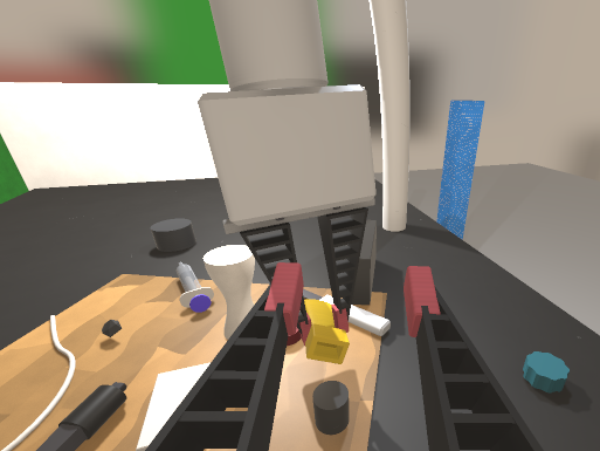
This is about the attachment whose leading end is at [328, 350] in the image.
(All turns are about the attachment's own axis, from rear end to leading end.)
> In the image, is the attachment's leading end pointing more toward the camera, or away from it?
Toward
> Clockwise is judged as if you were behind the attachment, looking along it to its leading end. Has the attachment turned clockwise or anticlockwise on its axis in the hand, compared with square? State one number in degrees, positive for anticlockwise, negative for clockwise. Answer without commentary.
+27
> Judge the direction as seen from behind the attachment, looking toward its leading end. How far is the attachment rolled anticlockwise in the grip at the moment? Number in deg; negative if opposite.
+27
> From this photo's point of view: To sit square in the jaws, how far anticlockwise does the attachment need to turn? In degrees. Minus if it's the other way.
+27
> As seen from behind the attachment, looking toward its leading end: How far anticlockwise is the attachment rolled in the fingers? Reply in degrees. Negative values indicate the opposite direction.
+27
